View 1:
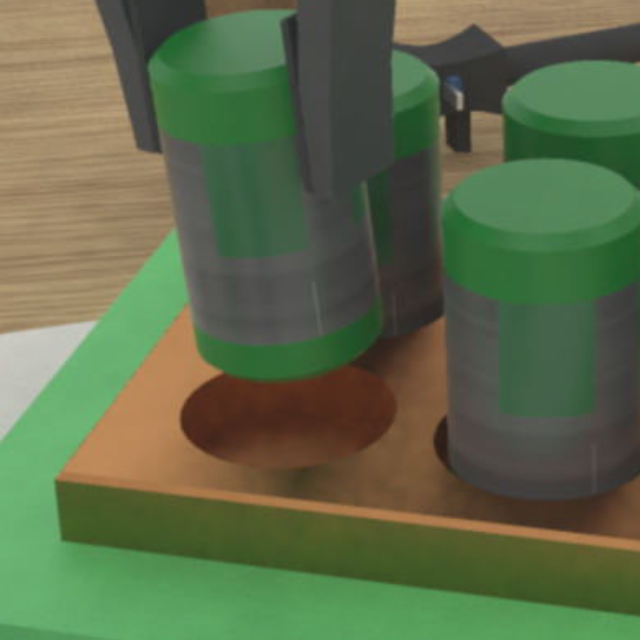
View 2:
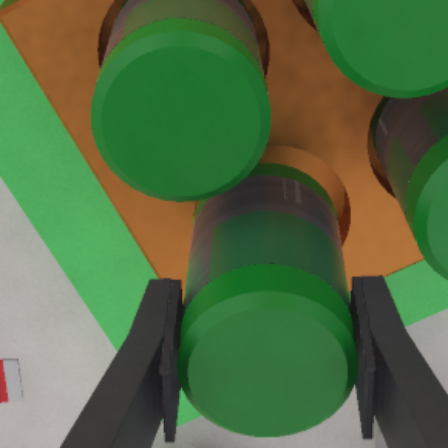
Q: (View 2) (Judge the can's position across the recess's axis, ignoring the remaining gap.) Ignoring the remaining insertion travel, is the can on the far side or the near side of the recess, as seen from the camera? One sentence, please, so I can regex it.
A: It is on the near side.

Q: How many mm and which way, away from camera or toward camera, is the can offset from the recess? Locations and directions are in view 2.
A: 4 mm toward the camera.

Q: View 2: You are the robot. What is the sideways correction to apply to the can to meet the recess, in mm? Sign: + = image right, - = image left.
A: +2 mm

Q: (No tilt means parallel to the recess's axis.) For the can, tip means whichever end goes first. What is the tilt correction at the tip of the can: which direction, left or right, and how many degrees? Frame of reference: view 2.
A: Left, 4°

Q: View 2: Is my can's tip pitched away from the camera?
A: No.

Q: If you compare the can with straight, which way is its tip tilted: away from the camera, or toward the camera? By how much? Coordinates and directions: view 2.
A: Toward the camera, 3 degrees

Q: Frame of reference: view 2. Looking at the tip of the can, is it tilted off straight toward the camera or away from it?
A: Toward
